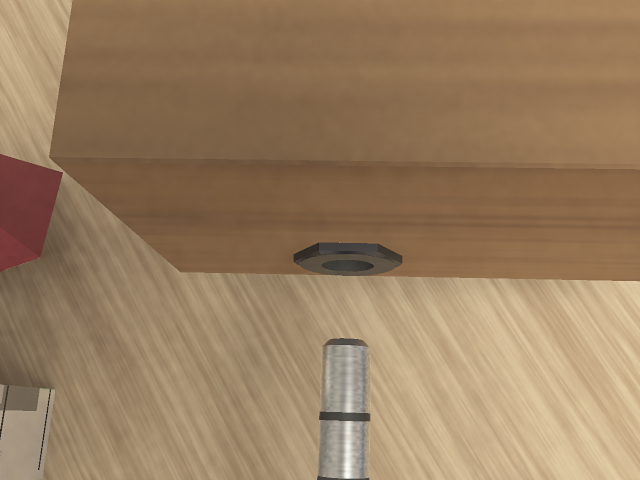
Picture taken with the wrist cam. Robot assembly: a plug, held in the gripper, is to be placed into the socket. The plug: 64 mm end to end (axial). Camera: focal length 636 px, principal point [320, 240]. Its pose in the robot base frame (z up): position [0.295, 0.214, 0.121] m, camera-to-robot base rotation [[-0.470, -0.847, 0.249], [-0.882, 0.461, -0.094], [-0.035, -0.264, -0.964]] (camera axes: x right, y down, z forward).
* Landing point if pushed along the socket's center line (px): [347, 265]
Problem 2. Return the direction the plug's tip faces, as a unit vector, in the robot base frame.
[0.87, -0.50, 0.00]
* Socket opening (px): [347, 265]
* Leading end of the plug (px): [346, 340]
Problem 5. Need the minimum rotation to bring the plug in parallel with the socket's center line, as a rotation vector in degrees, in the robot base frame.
[0, 0, 0]
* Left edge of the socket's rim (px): [321, 265]
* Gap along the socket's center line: 9.9 mm
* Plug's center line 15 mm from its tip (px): [343, 463]
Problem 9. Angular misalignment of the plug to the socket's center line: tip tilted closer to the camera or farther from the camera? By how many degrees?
0°
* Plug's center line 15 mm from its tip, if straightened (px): [344, 463]
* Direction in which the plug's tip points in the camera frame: [0.03, -0.96, 0.27]
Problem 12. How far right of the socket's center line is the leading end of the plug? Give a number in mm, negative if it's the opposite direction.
0.0
